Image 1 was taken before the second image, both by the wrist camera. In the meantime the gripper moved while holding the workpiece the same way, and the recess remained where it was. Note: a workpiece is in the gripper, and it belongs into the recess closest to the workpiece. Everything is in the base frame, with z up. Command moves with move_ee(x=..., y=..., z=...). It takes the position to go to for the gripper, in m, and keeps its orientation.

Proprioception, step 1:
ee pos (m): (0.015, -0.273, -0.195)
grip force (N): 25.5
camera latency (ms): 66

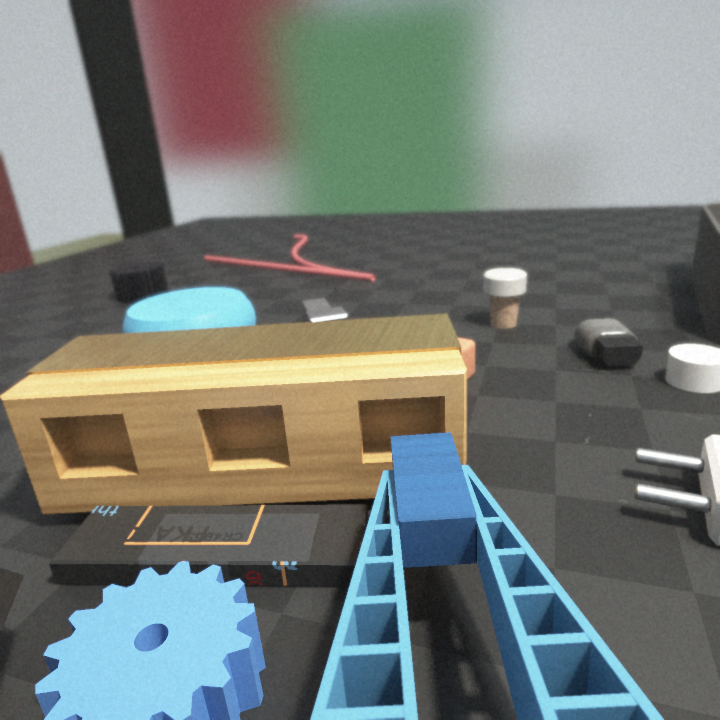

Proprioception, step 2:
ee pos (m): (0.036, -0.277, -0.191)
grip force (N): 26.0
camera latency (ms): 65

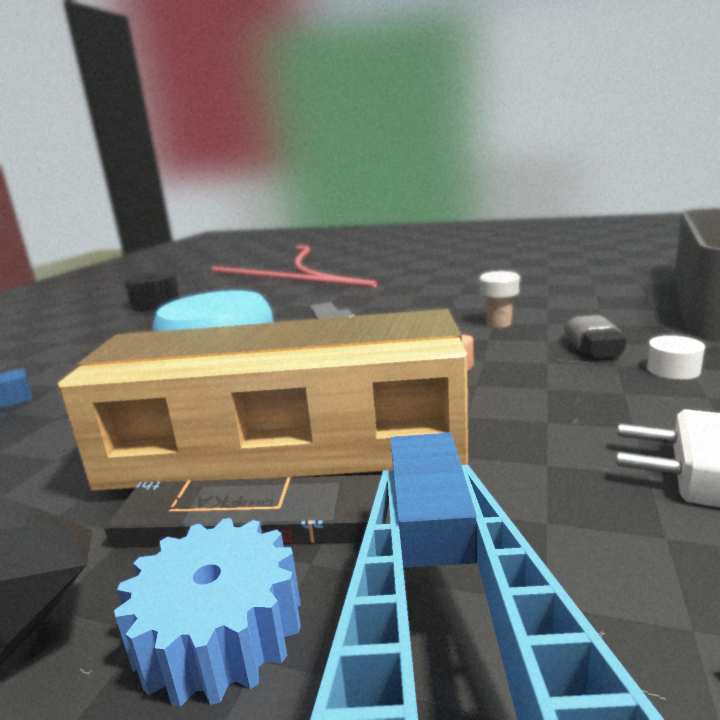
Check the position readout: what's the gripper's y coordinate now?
-0.277
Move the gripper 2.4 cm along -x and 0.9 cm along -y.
move_ee(x=0.012, y=-0.286, z=-0.191)
